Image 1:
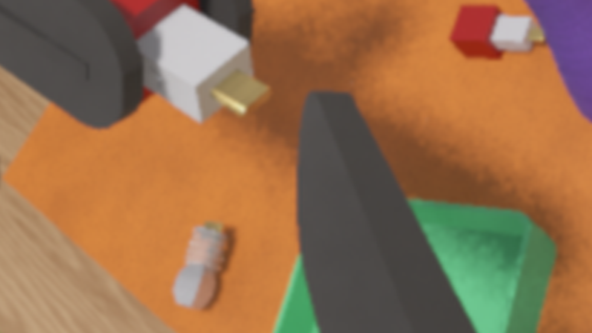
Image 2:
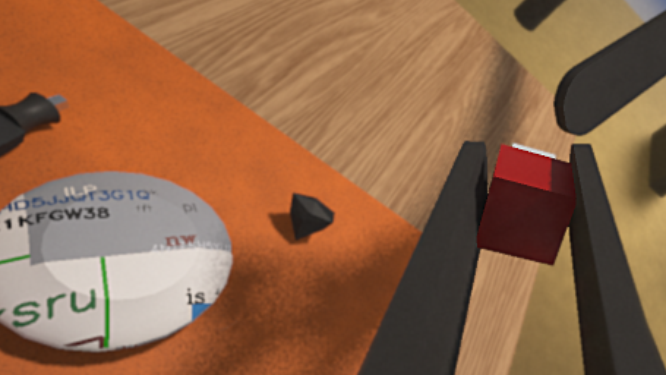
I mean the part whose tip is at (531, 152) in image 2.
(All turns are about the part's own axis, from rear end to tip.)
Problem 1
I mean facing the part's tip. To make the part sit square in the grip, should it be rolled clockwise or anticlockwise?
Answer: clockwise

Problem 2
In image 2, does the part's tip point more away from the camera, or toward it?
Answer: away

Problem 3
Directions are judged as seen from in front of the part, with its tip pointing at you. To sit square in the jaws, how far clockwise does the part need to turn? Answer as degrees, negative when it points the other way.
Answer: +14.9

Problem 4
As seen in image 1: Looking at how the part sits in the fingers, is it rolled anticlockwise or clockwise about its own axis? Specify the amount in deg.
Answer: anticlockwise, 14.9 degrees

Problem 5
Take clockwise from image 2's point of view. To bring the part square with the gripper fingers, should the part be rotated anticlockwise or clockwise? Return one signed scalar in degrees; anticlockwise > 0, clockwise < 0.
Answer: +14.9
